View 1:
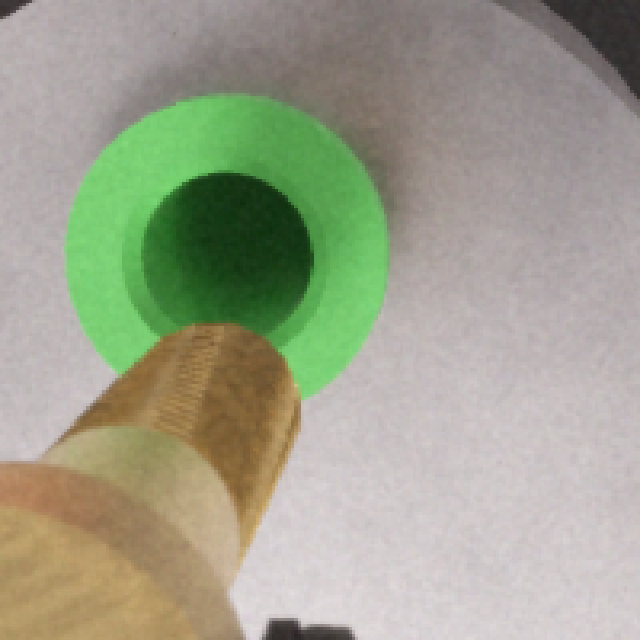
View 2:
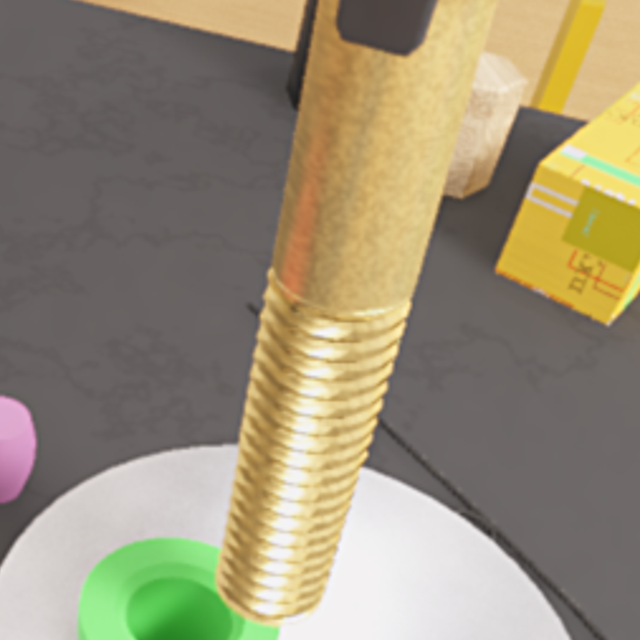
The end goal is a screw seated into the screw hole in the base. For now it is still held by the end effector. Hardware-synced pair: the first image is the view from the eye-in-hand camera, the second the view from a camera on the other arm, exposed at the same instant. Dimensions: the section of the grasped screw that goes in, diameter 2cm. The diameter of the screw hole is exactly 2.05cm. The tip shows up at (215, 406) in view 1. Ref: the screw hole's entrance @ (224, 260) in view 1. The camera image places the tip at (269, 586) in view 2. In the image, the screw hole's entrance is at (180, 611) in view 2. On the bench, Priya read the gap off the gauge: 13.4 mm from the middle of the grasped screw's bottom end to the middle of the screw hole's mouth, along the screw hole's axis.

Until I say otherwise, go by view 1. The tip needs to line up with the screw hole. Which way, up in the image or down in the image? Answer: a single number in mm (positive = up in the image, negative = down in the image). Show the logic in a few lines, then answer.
Tip at (215, 406), screw hole at (224, 260)
Gap along the axis ≈ 13.4 mm
Pushed straight in, it lands at (232, 380)
Its miss has a component of 119.4 px down in the image
Scale that way ≈ 8.34 px/mm
Offset = 119.4 / 8.34 = 14.3 mm
=> 14.3
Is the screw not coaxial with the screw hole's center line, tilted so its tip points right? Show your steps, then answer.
Tip at (215, 406)
50 mm back along its center line: (145, 508)
If it were straight, that would be at (130, 538)
The difference has a component of 15.8 px right
At about 11.14 px/mm, that's 15.8 / 11.14 = 1.4 mm
Its back end leans asin(1.4 / 50) = 2° that way, so its tip points left
=> No
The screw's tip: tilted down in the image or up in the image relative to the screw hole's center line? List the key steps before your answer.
Tip at (215, 406)
50 mm back along its center line: (145, 508)
If it were straight, that would be at (130, 538)
The difference has a component of 30.0 px up in the image
At about 10.89 px/mm, that's 30.0 / 10.89 = 2.8 mm
Its back end leans asin(2.8 / 50) = 3° that way, so its tip points down in the image
=> Down
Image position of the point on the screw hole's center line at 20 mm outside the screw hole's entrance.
(196, 291)
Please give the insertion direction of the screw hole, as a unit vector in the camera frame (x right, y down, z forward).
[0.10, -0.18, 0.98]
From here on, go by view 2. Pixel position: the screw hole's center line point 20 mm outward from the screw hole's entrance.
(197, 537)
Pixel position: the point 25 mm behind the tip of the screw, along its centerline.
(294, 478)
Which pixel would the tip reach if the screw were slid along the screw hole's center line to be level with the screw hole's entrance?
(254, 633)
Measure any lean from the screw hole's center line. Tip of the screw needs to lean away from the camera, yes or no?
Yes
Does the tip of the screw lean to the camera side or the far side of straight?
It leans to the camera side, by 2°.
